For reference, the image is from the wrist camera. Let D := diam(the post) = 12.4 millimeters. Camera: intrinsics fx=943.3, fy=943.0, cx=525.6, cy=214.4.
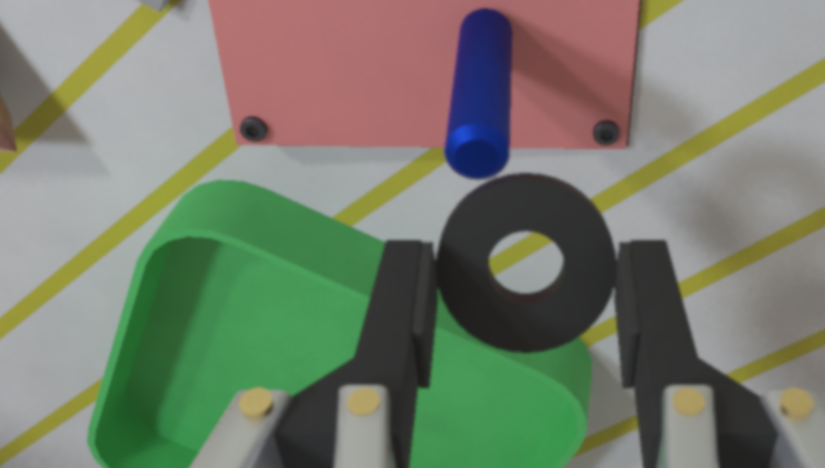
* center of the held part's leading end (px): [525, 257]
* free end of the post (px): [476, 158]
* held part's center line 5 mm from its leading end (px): [526, 266]
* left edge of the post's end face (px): [454, 157]
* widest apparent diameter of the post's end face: 45 px
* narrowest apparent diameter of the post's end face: 38 px
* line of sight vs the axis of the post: 33°
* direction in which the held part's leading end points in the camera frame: [-0.01, -0.25, 0.97]
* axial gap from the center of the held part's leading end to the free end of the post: 14.8 mm
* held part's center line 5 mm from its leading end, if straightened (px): [525, 275]
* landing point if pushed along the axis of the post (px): [525, 210]
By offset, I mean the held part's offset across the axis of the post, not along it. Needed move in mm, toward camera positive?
11.4 mm
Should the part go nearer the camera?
Yes
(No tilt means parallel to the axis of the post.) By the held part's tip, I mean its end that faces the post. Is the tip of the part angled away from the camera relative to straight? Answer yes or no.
yes
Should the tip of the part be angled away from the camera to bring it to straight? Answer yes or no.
no
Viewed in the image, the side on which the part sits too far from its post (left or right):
Right
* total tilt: 21°
